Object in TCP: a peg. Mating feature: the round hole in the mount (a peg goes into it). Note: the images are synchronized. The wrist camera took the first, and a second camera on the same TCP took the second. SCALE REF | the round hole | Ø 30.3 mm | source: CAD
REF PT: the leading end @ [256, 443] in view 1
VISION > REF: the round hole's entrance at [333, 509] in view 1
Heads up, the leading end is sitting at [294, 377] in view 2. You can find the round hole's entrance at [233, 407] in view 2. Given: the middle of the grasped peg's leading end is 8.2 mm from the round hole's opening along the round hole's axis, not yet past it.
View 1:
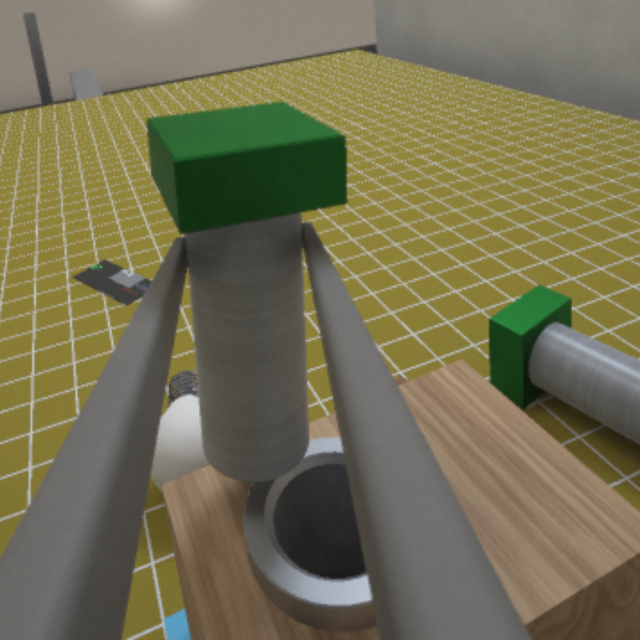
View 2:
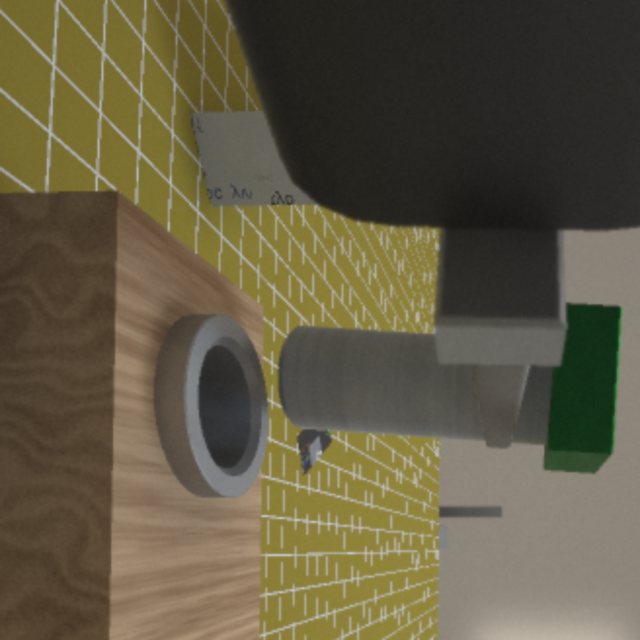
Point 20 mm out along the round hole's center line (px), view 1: [327, 442]
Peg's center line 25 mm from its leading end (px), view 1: [251, 360]
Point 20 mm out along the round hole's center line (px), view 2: [312, 407]
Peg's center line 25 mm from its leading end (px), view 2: [383, 383]
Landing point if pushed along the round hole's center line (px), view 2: [265, 377]
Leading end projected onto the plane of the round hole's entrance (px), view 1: [259, 468]
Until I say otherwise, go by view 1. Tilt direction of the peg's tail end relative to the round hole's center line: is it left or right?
Right
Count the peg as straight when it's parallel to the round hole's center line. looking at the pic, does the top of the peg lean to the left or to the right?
right
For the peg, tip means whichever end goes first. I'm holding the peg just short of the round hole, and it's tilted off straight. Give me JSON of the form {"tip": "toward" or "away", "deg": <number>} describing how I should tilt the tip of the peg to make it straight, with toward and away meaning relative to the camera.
{"tip": "away", "deg": 2}
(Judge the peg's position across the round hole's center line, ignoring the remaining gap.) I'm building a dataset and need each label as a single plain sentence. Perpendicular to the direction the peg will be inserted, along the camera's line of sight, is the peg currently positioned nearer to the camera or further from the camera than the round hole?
It is positioned further from the camera.
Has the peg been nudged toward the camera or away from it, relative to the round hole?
Away from it
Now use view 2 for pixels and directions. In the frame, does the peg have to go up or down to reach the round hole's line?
It has to go down in the frame.
